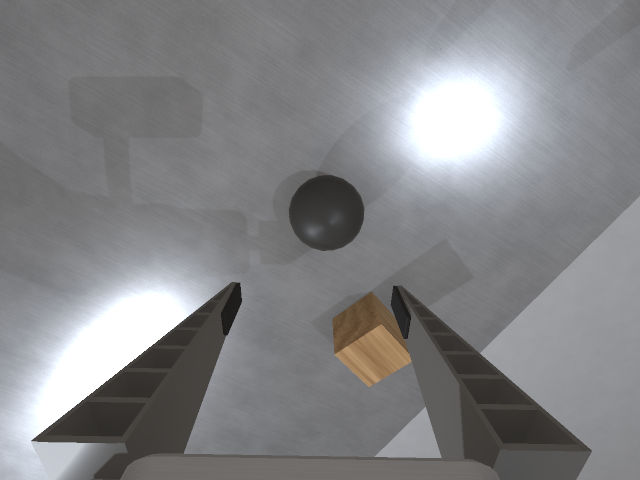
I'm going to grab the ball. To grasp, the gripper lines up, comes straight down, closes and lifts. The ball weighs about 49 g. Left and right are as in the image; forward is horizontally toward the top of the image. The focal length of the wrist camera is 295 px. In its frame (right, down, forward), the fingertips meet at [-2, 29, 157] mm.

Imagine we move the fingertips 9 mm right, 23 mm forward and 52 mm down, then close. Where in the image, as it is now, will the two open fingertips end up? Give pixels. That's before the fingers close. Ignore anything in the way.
[271, 219] and [391, 222]

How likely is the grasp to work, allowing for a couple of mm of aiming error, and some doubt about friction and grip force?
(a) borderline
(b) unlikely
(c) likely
a
